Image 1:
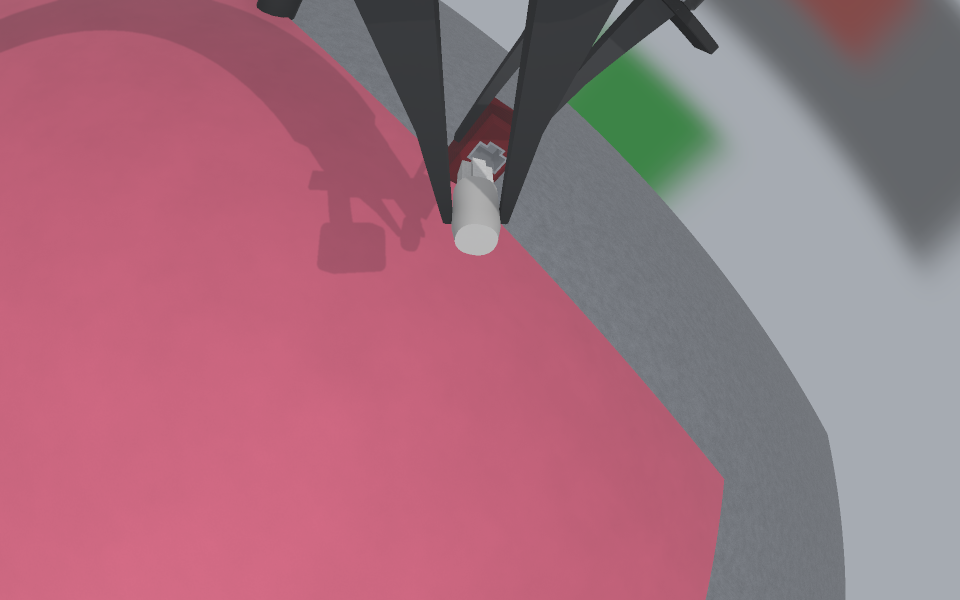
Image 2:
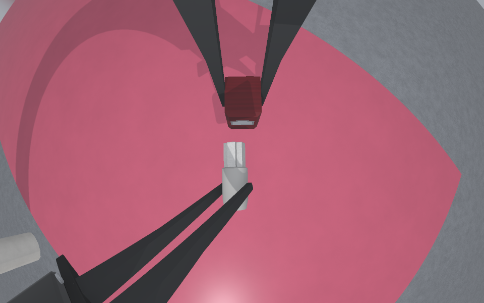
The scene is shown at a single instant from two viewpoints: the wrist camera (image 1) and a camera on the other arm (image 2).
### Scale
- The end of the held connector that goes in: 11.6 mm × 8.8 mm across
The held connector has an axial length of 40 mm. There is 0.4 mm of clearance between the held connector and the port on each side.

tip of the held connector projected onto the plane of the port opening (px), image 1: x=474, y=155
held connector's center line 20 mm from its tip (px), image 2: x=234, y=175
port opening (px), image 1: x=487, y=158
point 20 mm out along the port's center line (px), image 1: x=489, y=185
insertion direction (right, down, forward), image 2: [-0.01, -0.99, 0.12]
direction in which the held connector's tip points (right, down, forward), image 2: [-0.02, -0.99, 0.12]
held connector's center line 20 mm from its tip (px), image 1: x=475, y=201
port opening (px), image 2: x=242, y=123
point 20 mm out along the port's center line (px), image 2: x=242, y=155
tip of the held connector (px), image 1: x=474, y=170
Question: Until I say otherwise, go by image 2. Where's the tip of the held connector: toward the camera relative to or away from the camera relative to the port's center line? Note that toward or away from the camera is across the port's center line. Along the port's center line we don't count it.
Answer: away
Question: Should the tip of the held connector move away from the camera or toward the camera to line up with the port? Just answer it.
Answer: toward
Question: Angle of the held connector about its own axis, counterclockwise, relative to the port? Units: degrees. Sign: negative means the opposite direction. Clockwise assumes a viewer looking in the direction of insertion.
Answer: 18
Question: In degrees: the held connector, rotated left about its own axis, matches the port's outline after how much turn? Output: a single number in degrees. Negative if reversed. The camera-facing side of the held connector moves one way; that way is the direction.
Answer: -18
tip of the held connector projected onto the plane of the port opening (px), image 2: x=234, y=124
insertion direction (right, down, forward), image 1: [-0.02, -0.75, 0.66]
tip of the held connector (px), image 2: x=234, y=143
